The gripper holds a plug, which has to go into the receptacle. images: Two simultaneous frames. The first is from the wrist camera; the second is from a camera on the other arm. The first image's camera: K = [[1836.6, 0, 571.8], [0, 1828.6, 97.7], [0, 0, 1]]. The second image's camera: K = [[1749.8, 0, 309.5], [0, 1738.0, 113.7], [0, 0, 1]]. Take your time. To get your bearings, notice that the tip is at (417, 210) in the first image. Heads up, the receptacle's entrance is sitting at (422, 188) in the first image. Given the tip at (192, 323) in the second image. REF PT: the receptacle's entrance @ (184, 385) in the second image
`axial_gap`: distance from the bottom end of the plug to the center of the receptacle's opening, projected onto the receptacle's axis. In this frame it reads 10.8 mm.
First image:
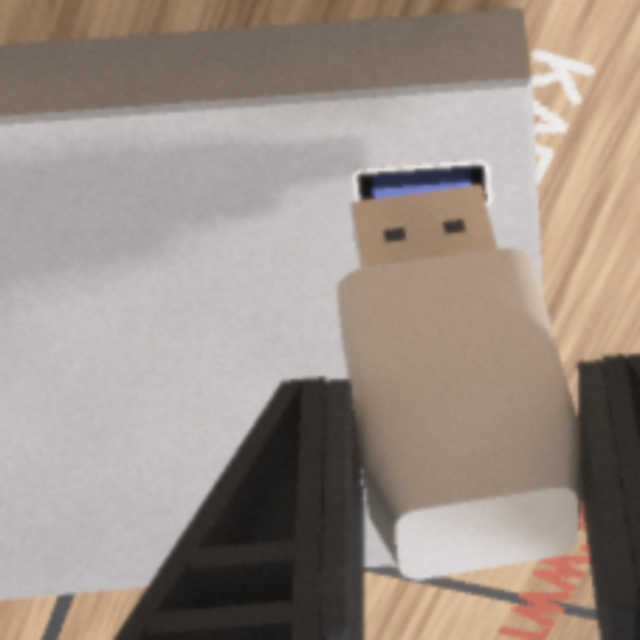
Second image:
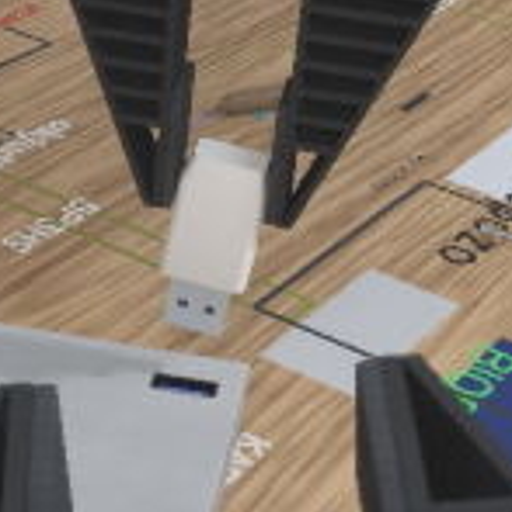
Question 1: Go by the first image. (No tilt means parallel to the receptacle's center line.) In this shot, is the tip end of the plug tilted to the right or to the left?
It's tilted to the left.
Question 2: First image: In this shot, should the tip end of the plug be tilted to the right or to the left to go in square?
It should be tilted to the right.
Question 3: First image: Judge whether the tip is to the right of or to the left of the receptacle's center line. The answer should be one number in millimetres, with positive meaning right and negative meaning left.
-0.6
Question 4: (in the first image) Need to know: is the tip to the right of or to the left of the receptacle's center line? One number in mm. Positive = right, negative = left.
-0.6
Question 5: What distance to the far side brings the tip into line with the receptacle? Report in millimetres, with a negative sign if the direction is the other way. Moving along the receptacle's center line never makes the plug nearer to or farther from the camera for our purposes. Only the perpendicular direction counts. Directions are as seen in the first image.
5.5
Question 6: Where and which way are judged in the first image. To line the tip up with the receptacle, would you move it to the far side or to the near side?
far side
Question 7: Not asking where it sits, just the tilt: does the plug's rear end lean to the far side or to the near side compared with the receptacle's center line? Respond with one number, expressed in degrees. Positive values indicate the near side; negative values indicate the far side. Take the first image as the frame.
-1.5
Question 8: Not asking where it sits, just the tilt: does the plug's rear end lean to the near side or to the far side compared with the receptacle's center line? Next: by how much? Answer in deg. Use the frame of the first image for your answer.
far side, 1.5 degrees
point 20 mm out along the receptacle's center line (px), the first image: (428, 322)
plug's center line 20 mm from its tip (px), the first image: (450, 359)
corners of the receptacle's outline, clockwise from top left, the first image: (356, 173), (485, 163), (487, 204), (360, 214)
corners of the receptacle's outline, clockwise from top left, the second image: (155, 373), (218, 383), (213, 397), (150, 387)
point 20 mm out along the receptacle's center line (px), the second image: (193, 298)
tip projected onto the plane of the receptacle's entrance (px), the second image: (187, 369)
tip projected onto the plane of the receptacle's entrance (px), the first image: (414, 143)
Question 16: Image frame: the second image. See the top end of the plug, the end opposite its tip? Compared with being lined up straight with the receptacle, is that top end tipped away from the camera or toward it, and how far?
Toward the camera, 2.4 degrees.
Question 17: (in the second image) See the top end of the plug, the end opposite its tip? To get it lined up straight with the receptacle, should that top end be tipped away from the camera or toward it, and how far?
Away from the camera, 2.4 degrees.
